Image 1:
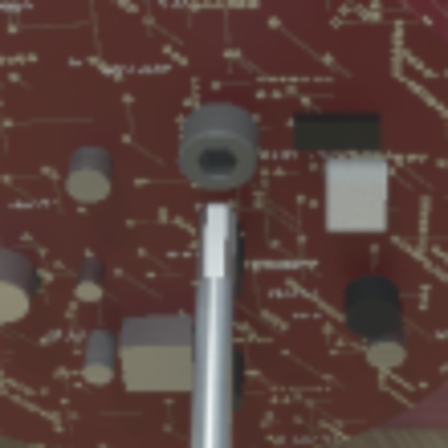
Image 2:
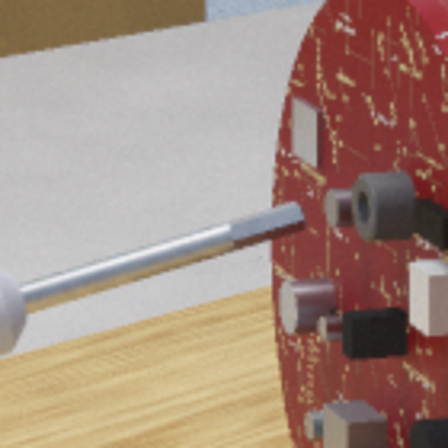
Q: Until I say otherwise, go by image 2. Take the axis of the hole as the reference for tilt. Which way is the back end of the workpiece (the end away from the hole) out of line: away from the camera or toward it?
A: Away from the camera
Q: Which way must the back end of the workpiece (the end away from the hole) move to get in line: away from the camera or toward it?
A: Toward it
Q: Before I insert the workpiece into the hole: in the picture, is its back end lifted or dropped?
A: Dropped
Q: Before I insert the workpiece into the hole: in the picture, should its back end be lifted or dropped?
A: Lifted
